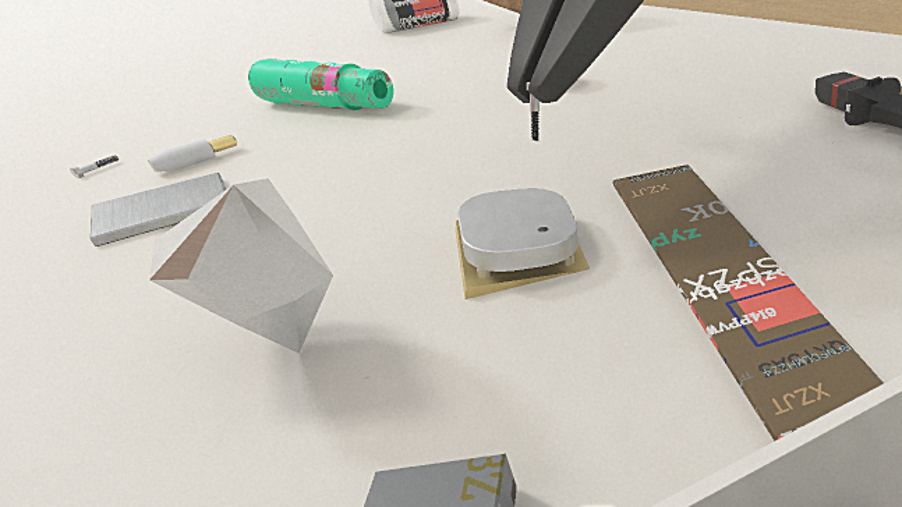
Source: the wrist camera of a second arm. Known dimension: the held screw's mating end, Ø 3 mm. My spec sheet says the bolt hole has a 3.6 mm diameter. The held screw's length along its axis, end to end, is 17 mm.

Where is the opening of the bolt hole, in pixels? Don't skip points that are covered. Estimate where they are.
(543, 229)

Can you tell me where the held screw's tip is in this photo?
(535, 141)

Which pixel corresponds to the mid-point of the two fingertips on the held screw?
(529, 97)

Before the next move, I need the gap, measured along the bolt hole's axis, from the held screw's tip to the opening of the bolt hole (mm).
30.0

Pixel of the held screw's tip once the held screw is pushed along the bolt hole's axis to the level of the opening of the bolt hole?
(542, 225)

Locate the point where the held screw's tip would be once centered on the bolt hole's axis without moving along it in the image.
(535, 144)

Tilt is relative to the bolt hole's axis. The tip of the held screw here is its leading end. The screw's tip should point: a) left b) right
b

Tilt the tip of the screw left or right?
Right

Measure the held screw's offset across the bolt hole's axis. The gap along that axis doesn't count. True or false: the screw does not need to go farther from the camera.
True

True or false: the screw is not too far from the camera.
False

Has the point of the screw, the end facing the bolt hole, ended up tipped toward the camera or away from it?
Toward the camera

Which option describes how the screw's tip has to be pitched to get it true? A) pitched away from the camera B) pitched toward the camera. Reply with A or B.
A

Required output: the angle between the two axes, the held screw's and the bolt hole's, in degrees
22
